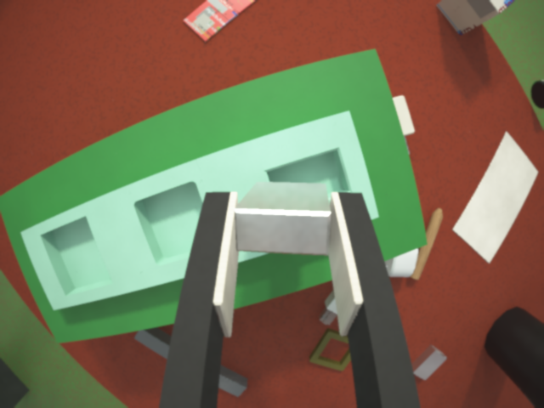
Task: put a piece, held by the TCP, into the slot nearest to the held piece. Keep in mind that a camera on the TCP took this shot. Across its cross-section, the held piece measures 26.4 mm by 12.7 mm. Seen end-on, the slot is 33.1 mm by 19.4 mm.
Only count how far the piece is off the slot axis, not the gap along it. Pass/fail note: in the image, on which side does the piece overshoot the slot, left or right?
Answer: Left
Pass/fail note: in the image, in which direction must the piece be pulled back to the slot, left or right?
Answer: Right
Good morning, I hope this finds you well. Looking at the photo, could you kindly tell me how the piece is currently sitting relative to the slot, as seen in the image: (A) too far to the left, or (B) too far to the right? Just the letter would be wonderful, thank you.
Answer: A
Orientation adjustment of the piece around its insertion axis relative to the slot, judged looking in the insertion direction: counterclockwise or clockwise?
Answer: counterclockwise
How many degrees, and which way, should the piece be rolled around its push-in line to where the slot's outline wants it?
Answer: 17.9° counterclockwise.
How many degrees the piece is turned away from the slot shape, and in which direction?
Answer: 17.9° clockwise
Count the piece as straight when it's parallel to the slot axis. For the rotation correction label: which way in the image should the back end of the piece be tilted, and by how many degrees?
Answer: Right, 8.4°
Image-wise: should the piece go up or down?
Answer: Up
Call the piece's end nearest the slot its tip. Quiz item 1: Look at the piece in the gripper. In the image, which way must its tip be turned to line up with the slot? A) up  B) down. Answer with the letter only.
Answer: B
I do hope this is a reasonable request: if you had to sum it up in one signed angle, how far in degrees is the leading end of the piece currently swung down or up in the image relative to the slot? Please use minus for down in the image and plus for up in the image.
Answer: +7.2°
